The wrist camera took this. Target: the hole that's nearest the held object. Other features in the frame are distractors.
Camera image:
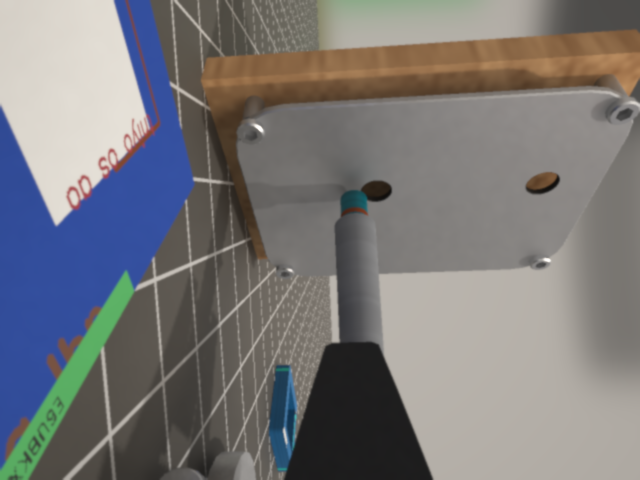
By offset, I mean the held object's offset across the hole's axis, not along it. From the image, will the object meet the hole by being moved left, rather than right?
No
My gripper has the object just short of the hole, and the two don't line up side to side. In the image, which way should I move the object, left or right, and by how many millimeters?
Right, 7 mm
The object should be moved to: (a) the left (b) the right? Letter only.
b
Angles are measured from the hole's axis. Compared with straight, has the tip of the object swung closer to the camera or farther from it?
farther
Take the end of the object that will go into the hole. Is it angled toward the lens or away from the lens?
Away from the lens
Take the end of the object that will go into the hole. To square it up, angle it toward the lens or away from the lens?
Toward the lens
